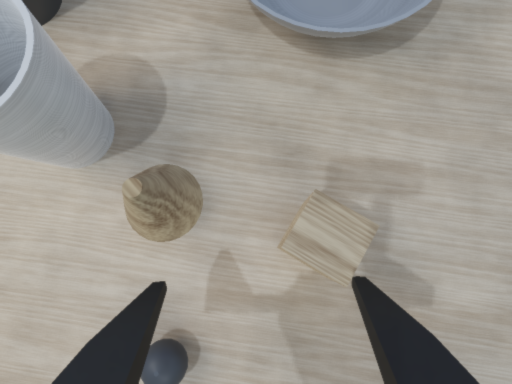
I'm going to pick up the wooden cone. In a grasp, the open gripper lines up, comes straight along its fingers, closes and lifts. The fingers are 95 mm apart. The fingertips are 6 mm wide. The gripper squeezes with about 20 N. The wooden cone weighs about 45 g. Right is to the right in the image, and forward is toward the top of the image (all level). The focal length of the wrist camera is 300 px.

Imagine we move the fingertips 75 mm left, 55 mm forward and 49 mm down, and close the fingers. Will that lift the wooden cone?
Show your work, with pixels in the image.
Open fingertips: [88, 196] and [221, 192]
Their height above the table: 26 mm
Way in: clear.
The fingers overlap it by 24 mm from their tips.
Width at the pads: 41 mm
Once gripped, the pads press on it about 25° from head-on.
Weight: about 45 g
Center of mass: [155, 198]
The pads can hold that.
Answer: Yes.
